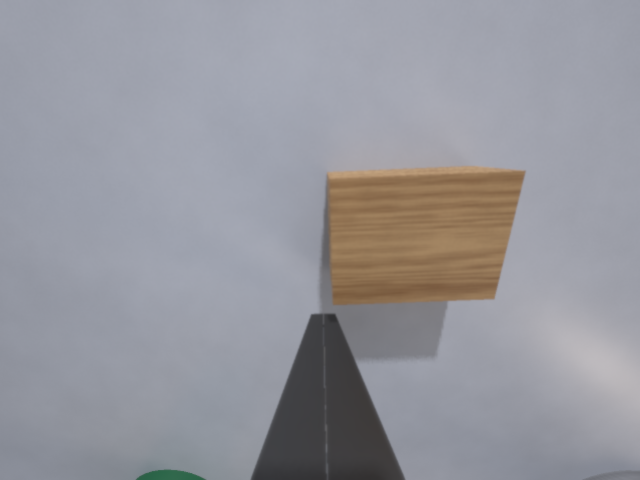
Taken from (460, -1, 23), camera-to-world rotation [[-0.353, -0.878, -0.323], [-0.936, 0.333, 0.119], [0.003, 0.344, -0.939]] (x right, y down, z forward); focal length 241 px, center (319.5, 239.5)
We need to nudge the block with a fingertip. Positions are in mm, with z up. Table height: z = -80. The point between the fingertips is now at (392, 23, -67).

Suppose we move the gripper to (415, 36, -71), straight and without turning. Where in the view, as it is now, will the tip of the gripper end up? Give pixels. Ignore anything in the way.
(276, 282)

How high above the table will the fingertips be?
9 mm

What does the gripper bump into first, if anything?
Nothing

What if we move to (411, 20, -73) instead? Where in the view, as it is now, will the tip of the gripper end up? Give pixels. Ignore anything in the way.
(313, 277)

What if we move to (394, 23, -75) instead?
(321, 305)
